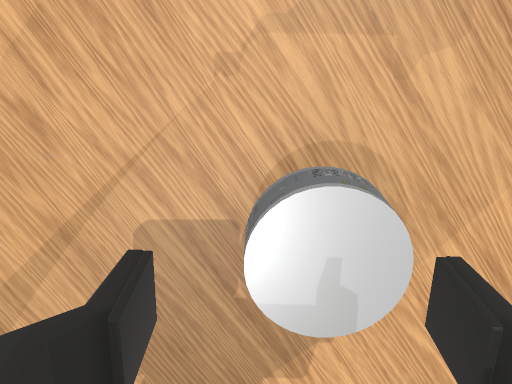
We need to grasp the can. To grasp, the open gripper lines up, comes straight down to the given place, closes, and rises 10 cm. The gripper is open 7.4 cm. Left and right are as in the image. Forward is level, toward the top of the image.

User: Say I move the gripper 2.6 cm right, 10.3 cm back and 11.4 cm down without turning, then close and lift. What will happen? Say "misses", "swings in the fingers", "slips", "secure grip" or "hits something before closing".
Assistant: misses

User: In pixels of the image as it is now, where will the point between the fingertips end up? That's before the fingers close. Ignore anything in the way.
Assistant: (319, 340)

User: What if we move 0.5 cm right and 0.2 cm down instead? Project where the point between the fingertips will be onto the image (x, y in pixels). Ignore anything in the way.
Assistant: (308, 284)

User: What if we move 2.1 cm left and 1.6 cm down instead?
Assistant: (220, 260)

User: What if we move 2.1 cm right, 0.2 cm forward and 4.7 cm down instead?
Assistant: (341, 217)

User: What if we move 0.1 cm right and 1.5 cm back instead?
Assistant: (294, 335)

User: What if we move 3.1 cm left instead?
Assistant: (176, 288)

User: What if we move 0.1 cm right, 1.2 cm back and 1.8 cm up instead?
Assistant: (299, 371)
